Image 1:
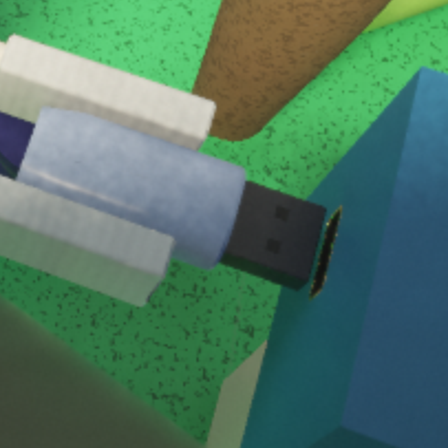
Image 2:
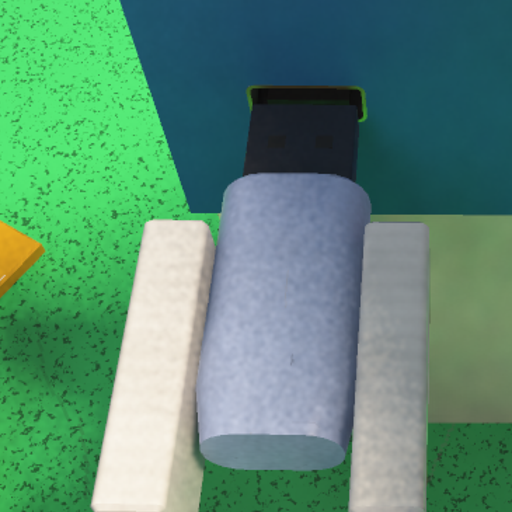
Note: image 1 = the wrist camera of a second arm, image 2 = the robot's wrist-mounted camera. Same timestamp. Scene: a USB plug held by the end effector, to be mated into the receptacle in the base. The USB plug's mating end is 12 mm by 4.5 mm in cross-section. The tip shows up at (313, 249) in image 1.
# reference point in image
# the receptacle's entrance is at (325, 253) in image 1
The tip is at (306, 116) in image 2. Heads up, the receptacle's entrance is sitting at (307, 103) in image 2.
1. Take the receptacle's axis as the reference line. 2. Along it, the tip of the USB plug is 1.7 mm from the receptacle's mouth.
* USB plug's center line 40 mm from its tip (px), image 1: (40, 153)
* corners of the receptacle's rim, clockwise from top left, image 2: (249, 87), (360, 88), (363, 119), (255, 118)
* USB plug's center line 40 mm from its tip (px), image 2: (274, 433)
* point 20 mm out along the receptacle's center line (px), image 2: (293, 245)
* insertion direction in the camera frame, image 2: [0.01, -0.85, 0.53]
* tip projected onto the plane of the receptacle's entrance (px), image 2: (307, 105)
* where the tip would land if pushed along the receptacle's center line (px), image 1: (325, 253)
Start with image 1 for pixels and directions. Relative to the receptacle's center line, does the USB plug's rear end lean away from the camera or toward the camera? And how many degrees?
away, 0.1°
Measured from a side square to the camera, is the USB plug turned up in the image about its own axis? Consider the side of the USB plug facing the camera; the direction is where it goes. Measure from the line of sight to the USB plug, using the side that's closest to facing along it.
yes
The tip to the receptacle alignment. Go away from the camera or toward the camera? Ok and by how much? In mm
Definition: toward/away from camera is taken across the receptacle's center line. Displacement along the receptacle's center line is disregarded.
toward, 0.2 mm
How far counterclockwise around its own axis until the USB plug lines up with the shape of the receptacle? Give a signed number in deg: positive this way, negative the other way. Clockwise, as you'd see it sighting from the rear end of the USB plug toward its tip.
0.0
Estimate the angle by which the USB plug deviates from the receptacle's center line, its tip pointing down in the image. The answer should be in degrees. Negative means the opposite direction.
0.0
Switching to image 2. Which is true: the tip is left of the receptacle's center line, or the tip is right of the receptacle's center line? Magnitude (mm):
0.0 mm
